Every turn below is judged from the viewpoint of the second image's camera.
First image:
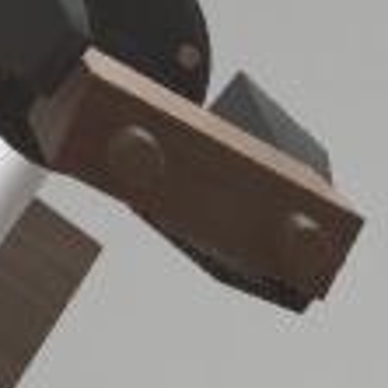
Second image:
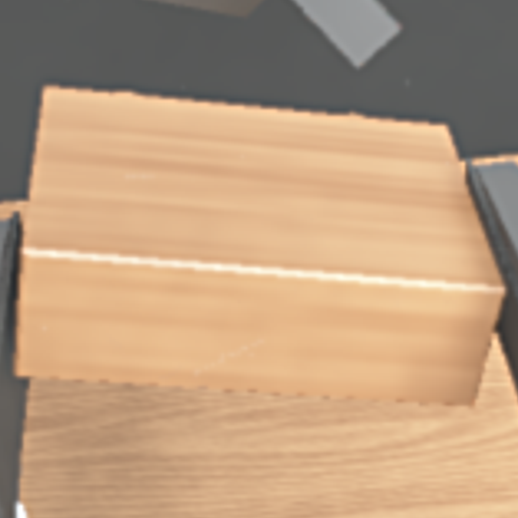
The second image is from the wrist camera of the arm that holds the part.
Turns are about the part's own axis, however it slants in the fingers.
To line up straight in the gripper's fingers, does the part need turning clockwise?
No

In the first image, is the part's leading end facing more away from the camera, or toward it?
Toward

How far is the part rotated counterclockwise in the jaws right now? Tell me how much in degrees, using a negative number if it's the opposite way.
-14
